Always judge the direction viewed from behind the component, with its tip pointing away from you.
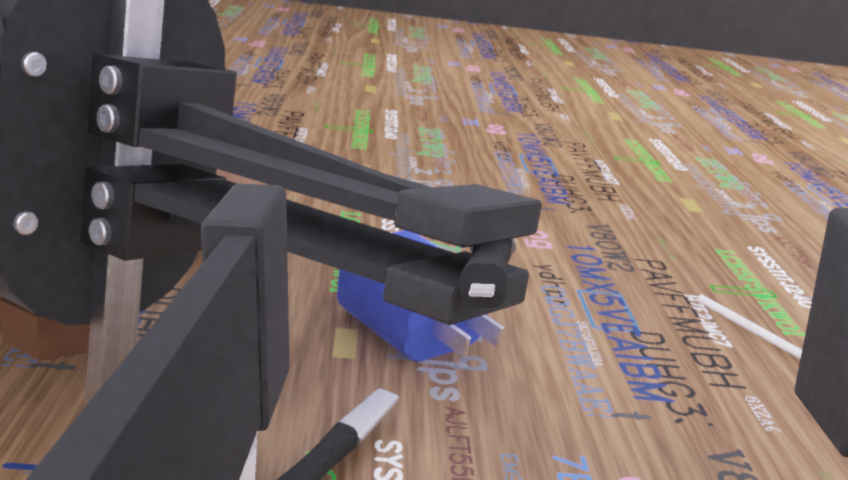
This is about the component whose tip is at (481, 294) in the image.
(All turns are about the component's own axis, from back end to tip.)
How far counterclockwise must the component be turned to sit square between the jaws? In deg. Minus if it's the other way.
9

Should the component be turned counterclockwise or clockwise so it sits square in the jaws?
counterclockwise
